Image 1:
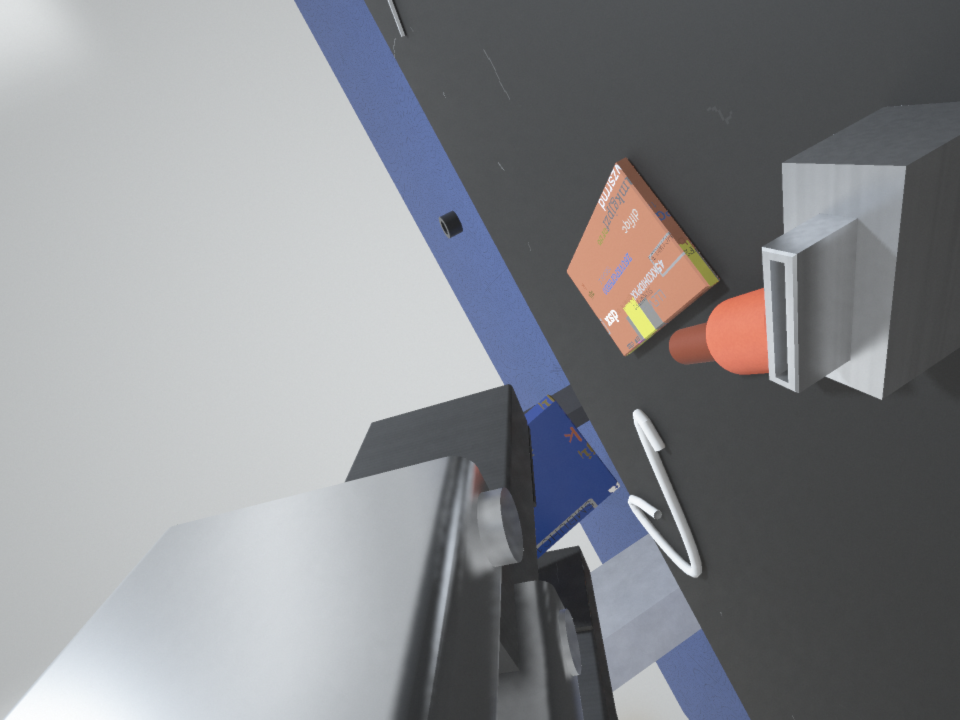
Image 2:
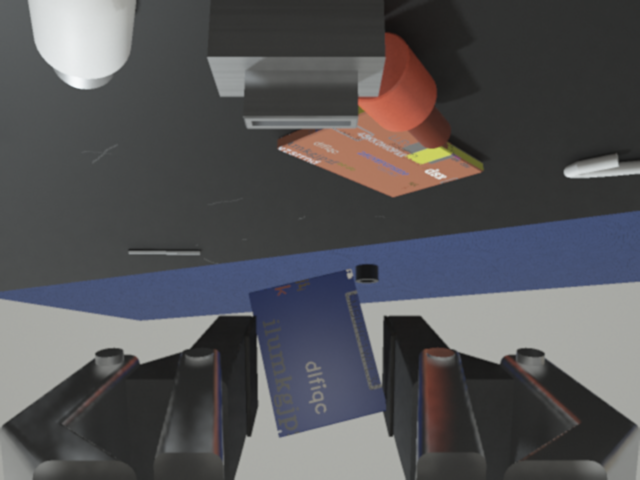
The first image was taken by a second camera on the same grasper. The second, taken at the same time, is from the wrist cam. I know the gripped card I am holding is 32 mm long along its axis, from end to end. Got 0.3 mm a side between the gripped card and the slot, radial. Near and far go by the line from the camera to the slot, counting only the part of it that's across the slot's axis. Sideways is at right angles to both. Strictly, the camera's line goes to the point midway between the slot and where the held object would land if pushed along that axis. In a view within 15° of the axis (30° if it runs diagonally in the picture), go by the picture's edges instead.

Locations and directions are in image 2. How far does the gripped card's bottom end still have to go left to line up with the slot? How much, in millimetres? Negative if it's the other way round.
0
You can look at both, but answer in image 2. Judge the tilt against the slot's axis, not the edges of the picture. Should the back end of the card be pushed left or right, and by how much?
Left, 13.6°
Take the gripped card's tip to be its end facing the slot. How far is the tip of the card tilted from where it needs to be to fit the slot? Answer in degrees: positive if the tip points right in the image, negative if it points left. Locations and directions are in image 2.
-13.6°
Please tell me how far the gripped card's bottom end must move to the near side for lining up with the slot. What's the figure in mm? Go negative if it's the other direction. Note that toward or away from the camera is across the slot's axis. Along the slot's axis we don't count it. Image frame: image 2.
0
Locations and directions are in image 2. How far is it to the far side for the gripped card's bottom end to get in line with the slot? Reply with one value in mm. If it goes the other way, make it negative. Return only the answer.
0
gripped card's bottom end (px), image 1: [587, 442]
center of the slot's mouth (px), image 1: [779, 325]
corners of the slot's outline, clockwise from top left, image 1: [769, 259], [784, 263], [788, 383], [775, 377]
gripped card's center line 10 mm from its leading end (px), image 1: [540, 484]
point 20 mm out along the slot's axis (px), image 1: [686, 382]
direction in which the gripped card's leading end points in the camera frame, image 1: [0.76, -0.65, 0.03]
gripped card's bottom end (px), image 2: [300, 281]
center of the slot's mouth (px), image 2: [301, 123]
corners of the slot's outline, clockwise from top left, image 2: [251, 120], [351, 120], [350, 125], [252, 125]
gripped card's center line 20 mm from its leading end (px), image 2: [320, 368]
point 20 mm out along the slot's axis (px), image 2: [300, 199]
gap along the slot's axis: 40 mm
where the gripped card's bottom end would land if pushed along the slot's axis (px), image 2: [301, 123]
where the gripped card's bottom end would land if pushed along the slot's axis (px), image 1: [778, 325]
